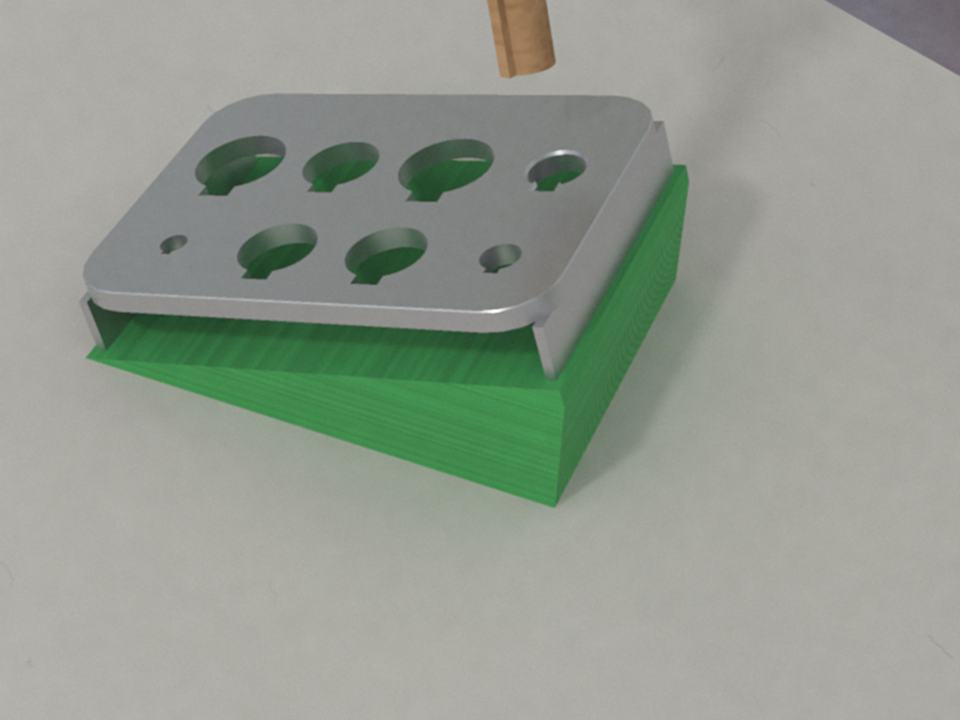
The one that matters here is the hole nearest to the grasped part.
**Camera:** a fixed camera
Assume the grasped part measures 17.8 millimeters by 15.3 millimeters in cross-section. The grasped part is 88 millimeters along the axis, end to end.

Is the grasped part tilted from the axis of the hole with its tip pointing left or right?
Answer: Left
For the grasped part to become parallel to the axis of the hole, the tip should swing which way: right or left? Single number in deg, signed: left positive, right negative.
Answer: -4
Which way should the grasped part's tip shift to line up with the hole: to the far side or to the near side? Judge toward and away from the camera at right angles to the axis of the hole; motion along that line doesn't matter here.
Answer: Near side
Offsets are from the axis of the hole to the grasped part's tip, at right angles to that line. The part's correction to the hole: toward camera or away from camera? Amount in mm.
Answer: Toward camera, 8.3 mm.
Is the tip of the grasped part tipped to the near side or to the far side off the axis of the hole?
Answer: Near side
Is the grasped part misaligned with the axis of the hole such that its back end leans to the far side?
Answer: Yes
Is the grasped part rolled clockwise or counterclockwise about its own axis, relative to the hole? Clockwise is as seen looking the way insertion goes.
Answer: Clockwise
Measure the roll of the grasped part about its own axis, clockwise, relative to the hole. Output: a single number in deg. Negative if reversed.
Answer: 21
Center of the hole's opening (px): (556, 168)
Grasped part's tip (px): (529, 65)
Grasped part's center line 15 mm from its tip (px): (521, 15)
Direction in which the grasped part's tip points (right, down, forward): [0.16, 0.88, 0.44]
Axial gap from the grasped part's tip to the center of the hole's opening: 30.3 mm
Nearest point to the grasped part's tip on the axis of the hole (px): (534, 78)
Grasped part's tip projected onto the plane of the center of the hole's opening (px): (551, 154)
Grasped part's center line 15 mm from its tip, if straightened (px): (518, 19)
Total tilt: 10 degrees
